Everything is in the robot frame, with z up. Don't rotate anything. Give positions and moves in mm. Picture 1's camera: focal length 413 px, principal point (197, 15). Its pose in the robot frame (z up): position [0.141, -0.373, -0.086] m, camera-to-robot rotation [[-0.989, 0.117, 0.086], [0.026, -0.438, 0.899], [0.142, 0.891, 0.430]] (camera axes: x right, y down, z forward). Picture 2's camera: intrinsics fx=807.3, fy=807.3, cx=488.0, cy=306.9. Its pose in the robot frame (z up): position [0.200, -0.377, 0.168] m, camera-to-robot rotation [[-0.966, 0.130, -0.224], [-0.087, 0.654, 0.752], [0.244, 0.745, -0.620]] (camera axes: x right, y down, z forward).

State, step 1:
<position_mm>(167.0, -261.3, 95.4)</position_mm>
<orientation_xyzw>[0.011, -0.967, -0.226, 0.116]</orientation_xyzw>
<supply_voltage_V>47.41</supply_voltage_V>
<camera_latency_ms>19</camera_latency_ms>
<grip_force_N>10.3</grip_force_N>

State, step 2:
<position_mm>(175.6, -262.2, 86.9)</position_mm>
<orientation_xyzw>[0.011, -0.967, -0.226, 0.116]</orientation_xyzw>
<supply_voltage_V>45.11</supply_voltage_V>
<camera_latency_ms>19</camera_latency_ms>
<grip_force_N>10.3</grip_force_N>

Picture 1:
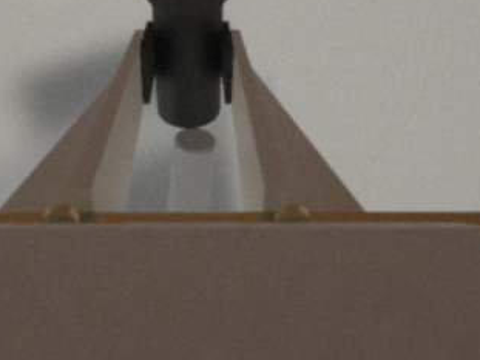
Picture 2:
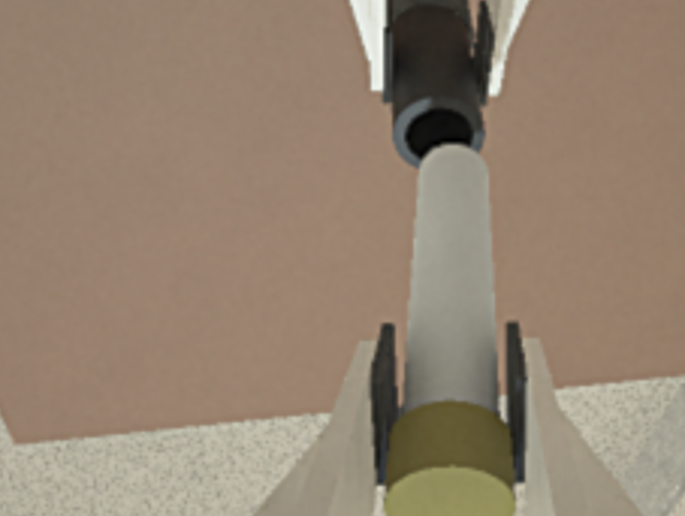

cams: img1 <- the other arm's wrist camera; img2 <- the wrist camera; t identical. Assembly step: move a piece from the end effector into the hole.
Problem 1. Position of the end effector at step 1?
(167.0, -261.3, 95.4)
